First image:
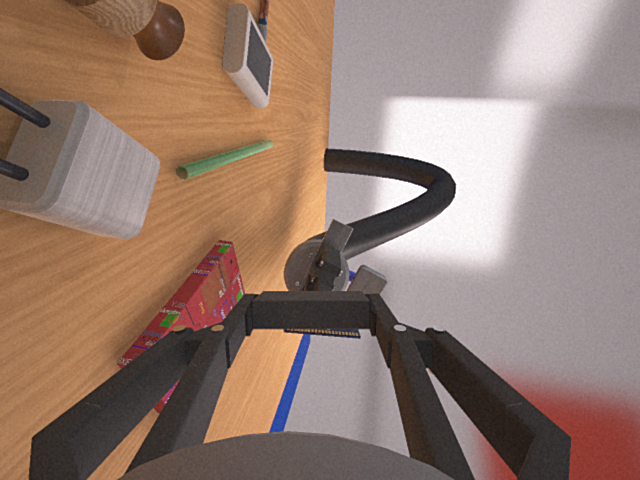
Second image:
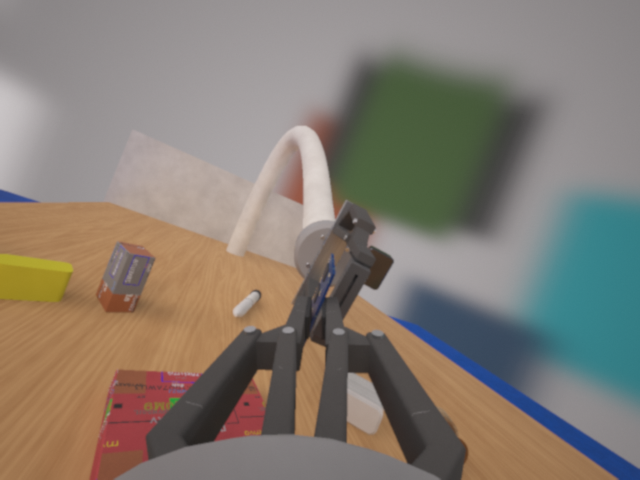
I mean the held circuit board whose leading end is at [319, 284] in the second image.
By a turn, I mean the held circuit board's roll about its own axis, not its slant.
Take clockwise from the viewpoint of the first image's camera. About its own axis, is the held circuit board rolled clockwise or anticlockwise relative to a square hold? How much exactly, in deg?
anticlockwise, 21°
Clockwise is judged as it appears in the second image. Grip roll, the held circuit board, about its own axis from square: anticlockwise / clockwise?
clockwise
